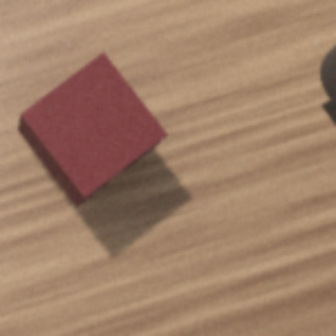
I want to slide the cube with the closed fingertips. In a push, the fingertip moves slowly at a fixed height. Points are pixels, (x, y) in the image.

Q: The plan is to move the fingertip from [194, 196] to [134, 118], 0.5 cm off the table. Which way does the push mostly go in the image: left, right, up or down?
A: up

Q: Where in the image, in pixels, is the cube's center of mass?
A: [89, 132]

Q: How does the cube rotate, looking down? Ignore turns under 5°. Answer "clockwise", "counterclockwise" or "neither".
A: counterclockwise
